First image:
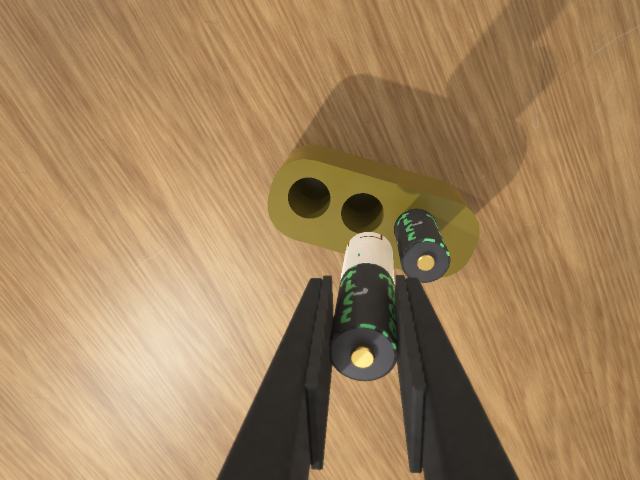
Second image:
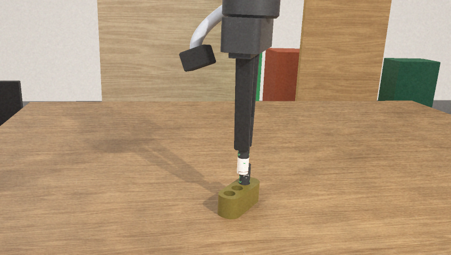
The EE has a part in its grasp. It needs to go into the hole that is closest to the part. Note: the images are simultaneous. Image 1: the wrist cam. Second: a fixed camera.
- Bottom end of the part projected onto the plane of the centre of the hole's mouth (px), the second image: (241, 187)
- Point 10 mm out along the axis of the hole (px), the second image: (237, 180)
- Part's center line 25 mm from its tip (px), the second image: (243, 154)
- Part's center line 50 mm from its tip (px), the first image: (362, 354)
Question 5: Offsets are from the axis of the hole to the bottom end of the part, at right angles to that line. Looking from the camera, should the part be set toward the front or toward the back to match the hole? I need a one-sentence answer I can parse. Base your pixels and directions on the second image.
It should be set toward the front.
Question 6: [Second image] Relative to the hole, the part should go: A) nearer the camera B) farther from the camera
A
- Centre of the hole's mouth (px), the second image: (237, 187)
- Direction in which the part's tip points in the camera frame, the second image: [-0.04, 0.95, 0.32]
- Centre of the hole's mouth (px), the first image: (362, 213)
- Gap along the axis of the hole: 21.0 mm
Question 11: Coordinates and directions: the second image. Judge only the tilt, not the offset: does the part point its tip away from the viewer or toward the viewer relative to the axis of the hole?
Away
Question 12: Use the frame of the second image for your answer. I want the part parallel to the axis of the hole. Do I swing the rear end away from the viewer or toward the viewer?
Away
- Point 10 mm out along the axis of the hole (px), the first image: (362, 223)
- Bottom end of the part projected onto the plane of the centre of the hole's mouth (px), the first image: (368, 228)
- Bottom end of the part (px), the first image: (369, 252)
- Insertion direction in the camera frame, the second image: [-0.04, 0.96, 0.28]
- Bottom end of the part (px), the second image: (242, 172)
